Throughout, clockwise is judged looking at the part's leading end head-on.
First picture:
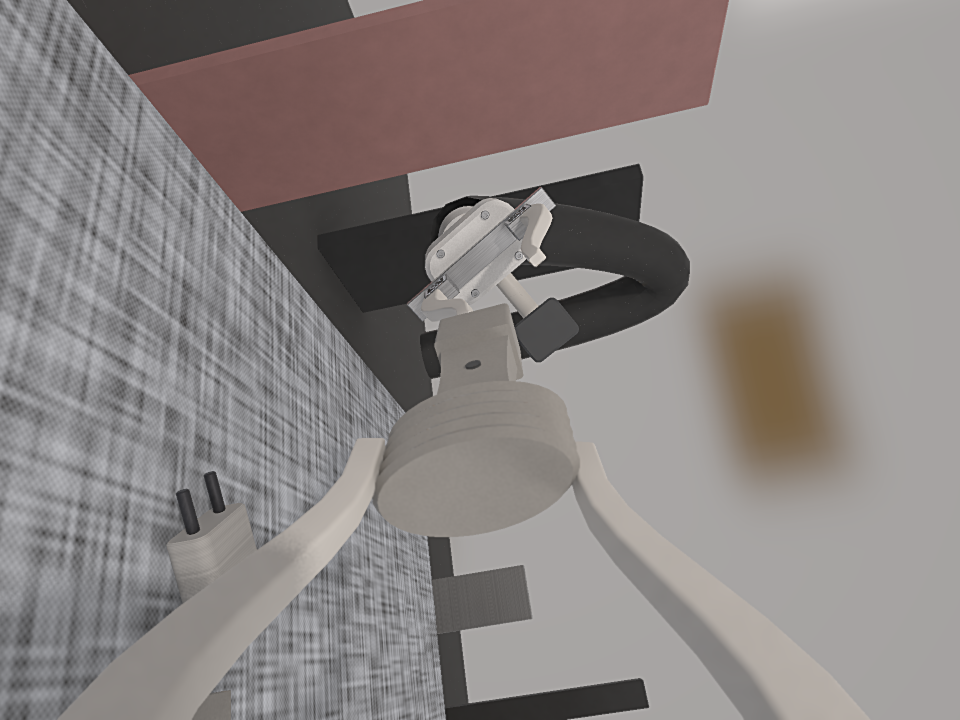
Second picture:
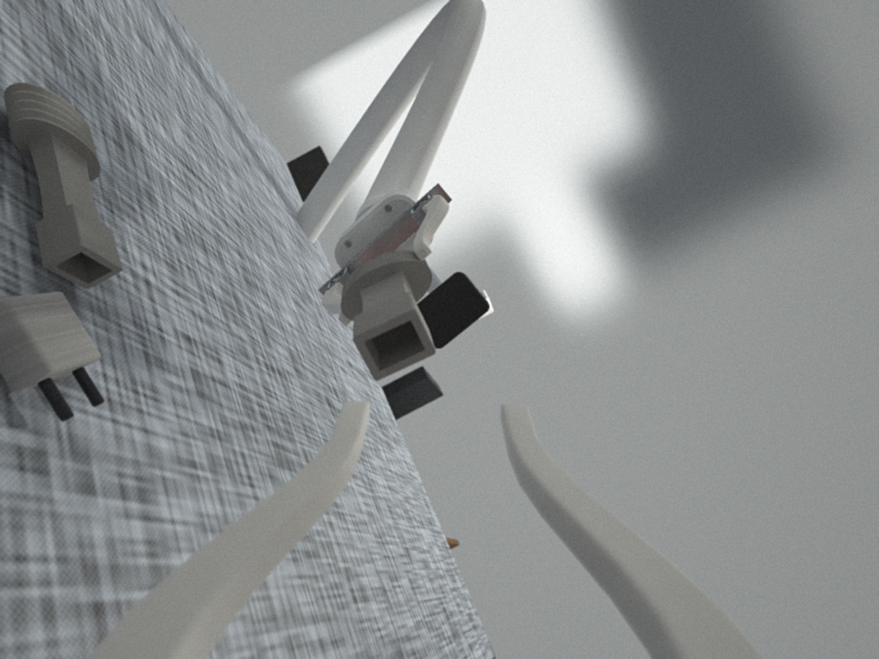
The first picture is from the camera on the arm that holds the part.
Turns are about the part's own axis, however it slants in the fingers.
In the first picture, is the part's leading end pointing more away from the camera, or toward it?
Away
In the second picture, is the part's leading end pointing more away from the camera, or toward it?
Toward
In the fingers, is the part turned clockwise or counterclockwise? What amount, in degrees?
16 degrees clockwise
